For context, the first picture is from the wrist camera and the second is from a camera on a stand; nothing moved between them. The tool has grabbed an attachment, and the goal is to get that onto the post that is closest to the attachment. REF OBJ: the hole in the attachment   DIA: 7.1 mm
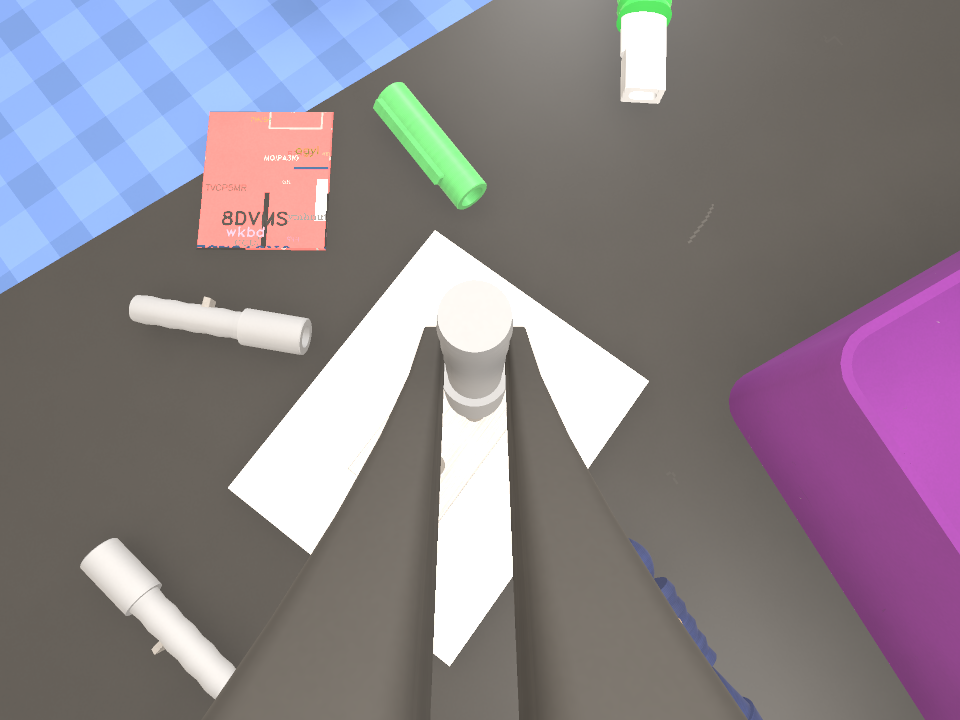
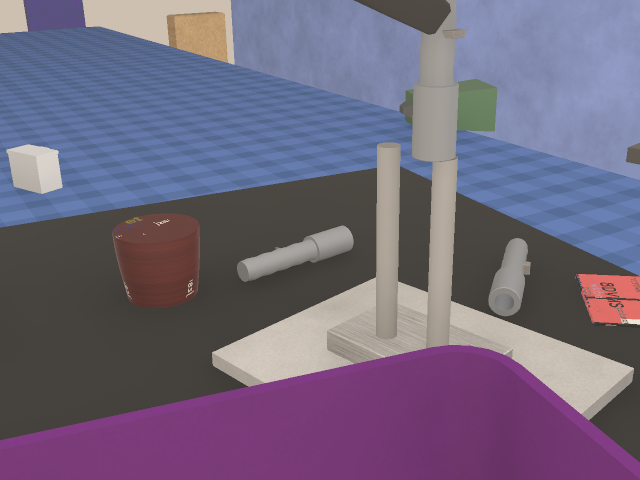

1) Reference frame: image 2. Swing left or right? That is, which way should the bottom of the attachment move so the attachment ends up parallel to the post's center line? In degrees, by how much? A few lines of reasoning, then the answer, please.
Bottom at (433, 156)
30 mm back along its center line: (437, 46)
If it were straight, that would be at (437, 46)
The difference has a component of 0.0 px left
At about 3.84 px/mm, that's 0.0 / 3.84 = 0.0 mm
Its tail end leans asin(0.0 / 30) = 0° that way
Answer: 0°
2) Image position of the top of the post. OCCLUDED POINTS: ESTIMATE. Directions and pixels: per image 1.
(474, 374)
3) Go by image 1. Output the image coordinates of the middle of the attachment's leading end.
(474, 389)
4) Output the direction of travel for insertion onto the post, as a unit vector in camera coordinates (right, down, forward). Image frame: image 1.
[0.00, 0.19, 0.98]
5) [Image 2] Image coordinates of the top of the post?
(445, 157)
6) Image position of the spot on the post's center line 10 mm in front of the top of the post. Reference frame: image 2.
(446, 121)
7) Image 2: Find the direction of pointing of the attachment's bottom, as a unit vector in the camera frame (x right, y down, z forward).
[0.02, 0.93, 0.37]
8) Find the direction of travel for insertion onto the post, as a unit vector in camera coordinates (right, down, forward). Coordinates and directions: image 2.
[0.02, 0.93, 0.37]
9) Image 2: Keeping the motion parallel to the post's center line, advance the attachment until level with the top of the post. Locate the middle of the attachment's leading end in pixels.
(433, 157)
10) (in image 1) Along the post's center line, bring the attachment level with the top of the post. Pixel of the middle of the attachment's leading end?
(474, 389)
